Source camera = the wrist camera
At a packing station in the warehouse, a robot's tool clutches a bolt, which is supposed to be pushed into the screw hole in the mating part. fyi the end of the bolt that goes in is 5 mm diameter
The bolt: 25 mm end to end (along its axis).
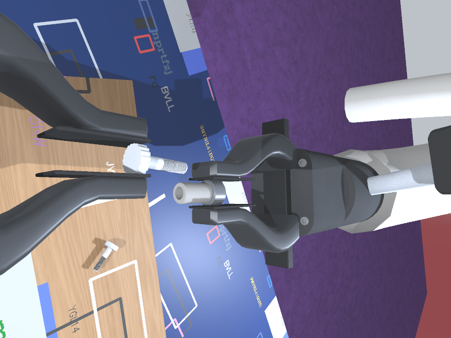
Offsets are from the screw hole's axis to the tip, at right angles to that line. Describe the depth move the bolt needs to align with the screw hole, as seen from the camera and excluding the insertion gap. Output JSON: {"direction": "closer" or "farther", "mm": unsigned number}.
{"direction": "farther", "mm": 4.5}

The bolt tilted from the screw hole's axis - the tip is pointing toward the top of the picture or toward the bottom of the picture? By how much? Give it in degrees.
4° down

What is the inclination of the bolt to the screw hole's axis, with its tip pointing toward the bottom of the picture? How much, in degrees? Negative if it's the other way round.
4

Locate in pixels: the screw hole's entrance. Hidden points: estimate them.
x=179, y=193

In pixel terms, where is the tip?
x=183, y=168

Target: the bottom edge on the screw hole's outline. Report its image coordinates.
x=178, y=199

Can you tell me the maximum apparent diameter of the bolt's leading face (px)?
12

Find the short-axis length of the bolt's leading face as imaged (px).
8

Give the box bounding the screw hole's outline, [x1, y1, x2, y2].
[175, 186, 183, 199]

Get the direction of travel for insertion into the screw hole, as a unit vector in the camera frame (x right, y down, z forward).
[0.68, 0.05, 0.73]

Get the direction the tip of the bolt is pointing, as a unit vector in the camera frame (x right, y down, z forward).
[0.64, 0.13, 0.76]

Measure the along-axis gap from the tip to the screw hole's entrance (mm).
1.6

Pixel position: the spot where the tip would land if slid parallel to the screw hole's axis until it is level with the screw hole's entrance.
x=186, y=168

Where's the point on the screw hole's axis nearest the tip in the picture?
x=176, y=193

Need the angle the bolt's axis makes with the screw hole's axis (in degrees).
5
